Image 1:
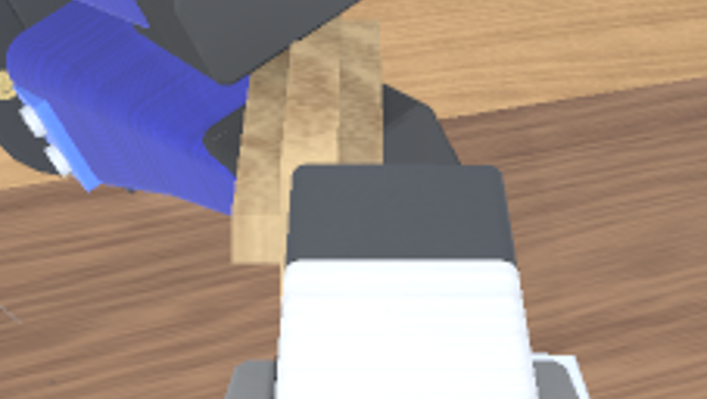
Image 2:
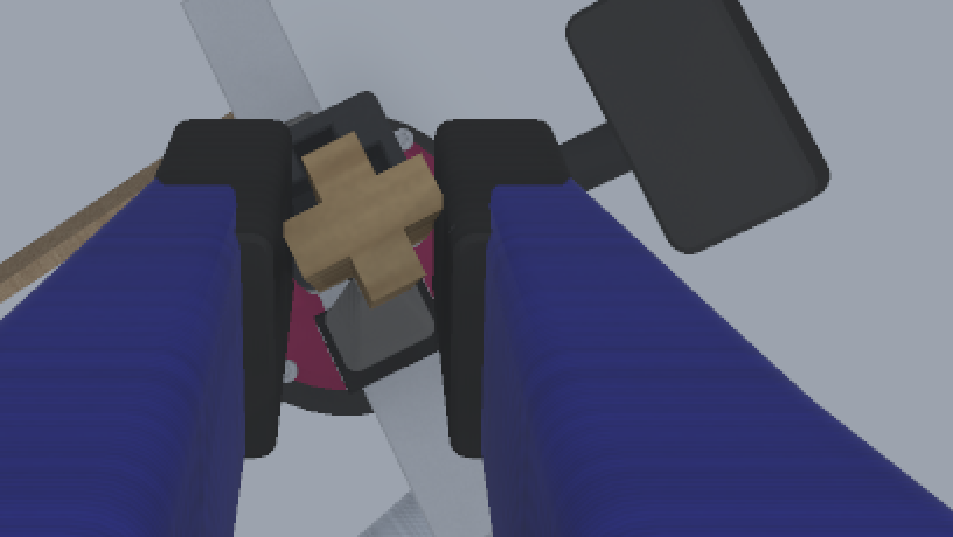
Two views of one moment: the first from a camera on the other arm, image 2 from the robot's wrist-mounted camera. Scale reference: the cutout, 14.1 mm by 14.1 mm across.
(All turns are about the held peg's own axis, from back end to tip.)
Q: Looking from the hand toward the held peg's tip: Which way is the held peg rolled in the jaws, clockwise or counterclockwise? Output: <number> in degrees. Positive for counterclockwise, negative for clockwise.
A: 27
